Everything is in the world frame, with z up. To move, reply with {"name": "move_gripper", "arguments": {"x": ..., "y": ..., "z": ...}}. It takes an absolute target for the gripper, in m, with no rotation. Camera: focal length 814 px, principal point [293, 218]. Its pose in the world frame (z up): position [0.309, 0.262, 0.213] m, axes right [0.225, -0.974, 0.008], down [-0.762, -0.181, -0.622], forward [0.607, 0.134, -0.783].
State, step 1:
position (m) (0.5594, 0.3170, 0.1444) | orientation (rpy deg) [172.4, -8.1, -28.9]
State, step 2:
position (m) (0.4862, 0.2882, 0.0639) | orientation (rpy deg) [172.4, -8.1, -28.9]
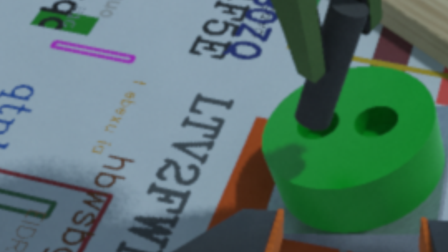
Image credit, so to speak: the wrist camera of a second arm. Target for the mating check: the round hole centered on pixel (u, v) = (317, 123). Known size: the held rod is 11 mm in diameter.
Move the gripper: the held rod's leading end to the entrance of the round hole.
{"name": "move_gripper", "arguments": {"x": 0.5005, "y": 0.2890, "z": 0.0477}}
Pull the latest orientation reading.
[172.4, -8.1, -28.9]
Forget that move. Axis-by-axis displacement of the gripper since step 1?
(-0.0732, -0.0288, -0.0805)
